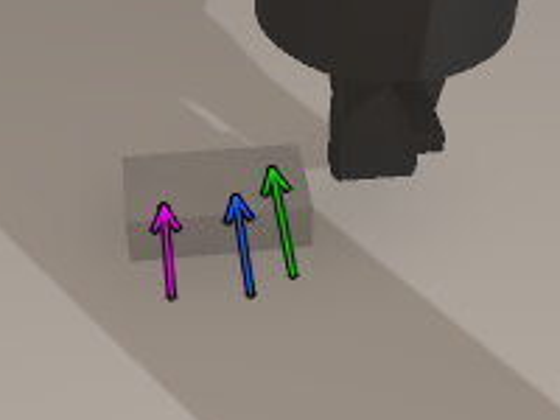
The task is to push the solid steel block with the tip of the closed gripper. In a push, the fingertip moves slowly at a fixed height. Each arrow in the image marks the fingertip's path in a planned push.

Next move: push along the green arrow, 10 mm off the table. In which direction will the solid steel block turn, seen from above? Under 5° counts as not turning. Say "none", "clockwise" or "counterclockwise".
counterclockwise
